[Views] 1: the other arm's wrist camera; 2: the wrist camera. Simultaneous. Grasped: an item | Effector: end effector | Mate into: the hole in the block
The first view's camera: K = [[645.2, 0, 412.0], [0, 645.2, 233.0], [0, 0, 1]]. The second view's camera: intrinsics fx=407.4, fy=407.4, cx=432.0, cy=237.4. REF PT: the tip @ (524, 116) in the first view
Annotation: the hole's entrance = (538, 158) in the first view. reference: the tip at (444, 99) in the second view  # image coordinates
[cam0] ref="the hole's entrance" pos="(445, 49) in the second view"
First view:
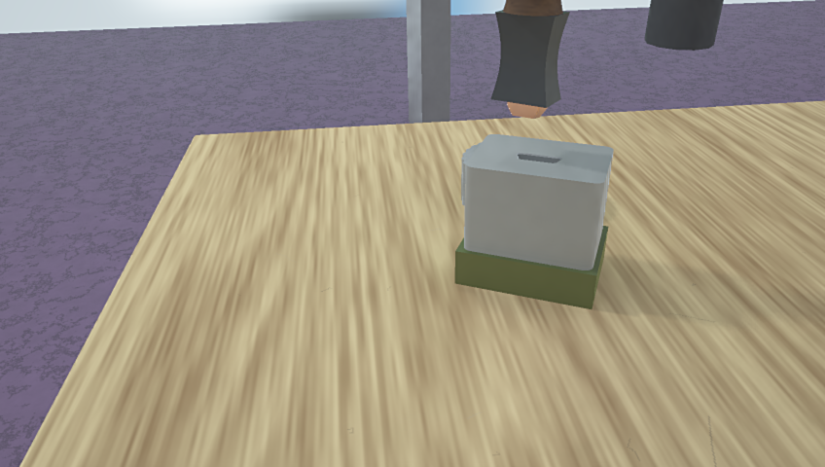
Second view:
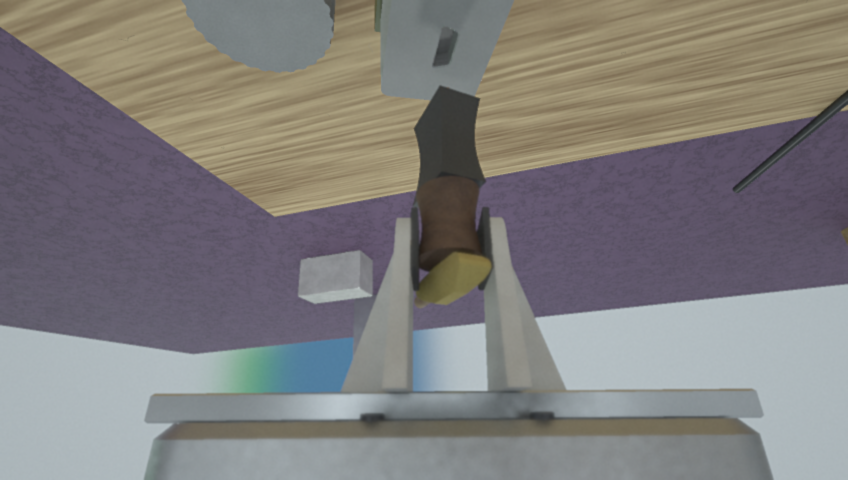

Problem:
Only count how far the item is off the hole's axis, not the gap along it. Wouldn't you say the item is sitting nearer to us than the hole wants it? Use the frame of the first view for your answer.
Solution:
No

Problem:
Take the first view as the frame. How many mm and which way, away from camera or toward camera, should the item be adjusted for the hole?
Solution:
1.0 mm toward the camera.

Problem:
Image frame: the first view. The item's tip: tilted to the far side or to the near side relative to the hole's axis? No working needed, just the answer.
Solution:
Near side

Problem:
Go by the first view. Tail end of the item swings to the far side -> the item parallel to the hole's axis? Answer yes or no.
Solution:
No

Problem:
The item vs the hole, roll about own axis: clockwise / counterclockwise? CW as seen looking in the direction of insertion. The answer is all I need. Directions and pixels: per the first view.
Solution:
Clockwise

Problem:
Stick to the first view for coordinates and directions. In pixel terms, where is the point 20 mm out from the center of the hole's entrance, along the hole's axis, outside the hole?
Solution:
(542, 105)

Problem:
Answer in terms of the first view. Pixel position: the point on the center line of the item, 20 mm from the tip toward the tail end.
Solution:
(529, 59)

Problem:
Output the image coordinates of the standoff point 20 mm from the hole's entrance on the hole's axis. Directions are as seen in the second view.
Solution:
(450, 96)

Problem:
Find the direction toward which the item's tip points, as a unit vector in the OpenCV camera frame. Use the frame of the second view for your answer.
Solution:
[-0.01, -0.91, 0.41]

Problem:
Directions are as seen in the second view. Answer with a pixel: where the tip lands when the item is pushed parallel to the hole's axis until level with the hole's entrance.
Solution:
(441, 63)

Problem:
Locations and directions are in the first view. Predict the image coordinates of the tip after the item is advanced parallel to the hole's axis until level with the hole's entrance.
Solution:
(521, 156)

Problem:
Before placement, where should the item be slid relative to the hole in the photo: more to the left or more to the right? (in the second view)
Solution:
It should be slid more to the right.

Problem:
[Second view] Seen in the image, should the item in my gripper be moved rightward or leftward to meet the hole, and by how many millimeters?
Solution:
Rightward, 1.7 mm

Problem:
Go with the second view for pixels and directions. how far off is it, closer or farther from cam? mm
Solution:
farther, 5.8 mm

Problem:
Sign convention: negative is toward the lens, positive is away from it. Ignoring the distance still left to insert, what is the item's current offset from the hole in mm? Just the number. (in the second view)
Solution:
5.8
